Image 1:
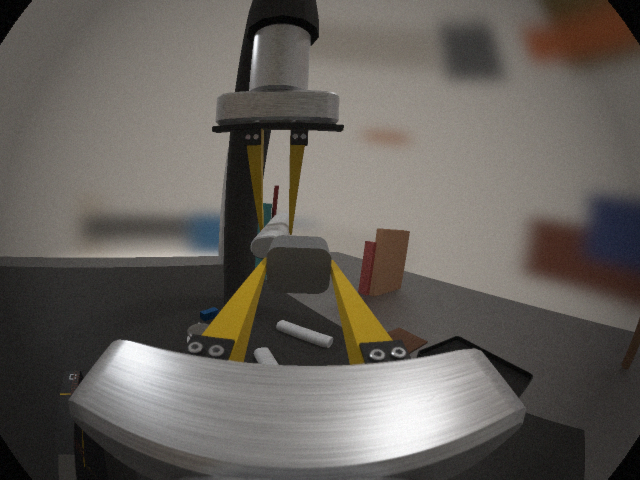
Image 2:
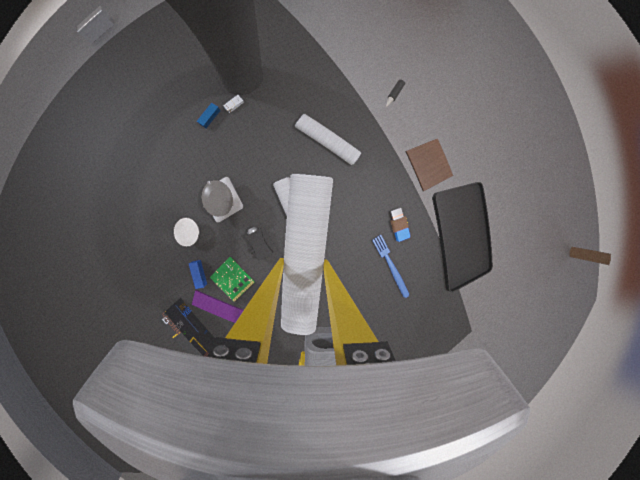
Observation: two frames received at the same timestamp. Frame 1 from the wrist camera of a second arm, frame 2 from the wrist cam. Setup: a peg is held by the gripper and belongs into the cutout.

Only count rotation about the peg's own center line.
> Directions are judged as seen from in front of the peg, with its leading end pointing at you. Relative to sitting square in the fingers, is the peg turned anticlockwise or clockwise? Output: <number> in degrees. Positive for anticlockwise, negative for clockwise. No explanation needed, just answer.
+9
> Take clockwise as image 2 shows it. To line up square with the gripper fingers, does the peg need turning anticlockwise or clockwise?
anticlockwise
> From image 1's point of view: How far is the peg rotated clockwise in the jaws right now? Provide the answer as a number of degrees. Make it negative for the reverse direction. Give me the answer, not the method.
-9
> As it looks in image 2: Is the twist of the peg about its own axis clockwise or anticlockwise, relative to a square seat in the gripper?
clockwise
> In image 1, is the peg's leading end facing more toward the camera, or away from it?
toward
